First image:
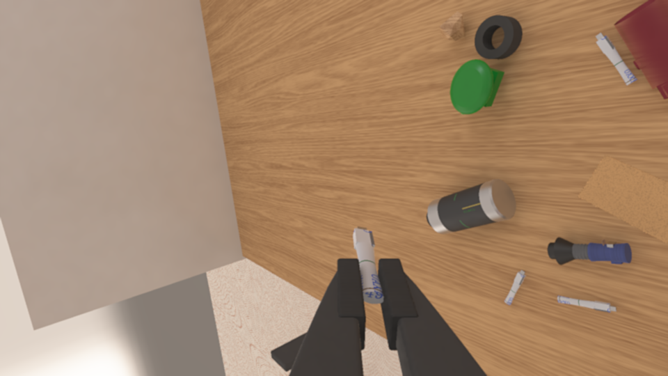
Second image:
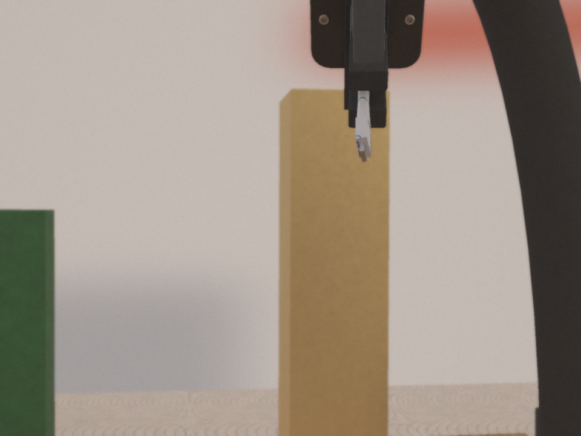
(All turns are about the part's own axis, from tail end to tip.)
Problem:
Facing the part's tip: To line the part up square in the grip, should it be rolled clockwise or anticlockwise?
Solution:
Clockwise
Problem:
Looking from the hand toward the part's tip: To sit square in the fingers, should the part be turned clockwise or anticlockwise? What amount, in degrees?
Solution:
12° anticlockwise
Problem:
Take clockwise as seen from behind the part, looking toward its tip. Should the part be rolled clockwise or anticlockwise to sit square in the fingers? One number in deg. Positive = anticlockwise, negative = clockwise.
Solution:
12
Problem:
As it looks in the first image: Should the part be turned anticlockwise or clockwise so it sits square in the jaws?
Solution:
Anticlockwise
